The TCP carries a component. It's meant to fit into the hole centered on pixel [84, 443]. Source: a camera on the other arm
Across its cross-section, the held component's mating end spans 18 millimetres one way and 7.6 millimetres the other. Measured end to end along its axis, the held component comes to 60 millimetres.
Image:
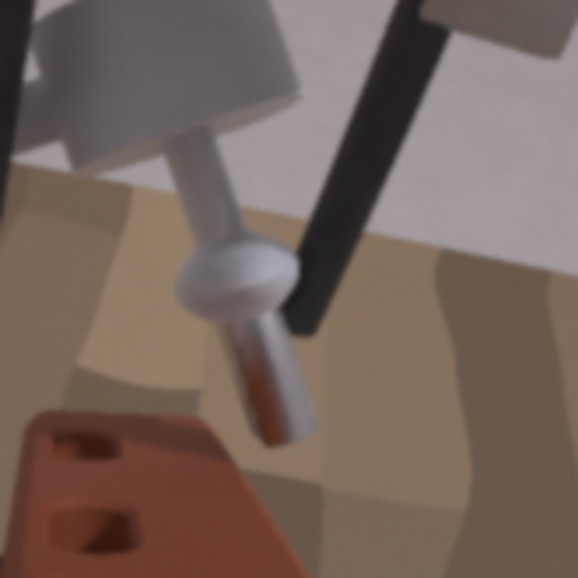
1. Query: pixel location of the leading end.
(285, 432)

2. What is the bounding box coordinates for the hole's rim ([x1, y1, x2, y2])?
[52, 429, 117, 459]

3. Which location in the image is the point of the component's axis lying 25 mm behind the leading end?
(225, 252)

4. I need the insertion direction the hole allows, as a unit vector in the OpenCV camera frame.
[-0.06, 1.00, 0.05]

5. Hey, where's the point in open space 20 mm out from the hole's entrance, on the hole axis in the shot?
(92, 295)

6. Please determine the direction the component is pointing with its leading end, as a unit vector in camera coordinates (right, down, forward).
[0.32, 0.95, 0.01]

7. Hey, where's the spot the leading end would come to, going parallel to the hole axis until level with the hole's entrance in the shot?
(283, 458)

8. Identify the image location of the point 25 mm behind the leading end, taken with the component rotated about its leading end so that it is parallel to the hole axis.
(298, 242)

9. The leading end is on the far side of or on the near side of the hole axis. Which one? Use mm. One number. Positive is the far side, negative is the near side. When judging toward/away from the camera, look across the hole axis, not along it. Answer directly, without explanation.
-1

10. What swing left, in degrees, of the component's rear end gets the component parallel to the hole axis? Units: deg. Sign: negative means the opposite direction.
-22

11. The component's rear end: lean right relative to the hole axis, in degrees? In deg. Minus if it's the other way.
-22

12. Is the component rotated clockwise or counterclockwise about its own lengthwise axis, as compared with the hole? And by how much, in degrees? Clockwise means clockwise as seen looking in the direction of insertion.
0°

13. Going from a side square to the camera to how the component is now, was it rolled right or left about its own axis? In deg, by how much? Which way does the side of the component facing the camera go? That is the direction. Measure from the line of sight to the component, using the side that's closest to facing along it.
8° right

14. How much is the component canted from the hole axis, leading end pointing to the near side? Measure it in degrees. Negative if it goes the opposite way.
1

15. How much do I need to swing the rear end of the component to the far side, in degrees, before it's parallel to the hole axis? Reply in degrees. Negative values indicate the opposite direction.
-1
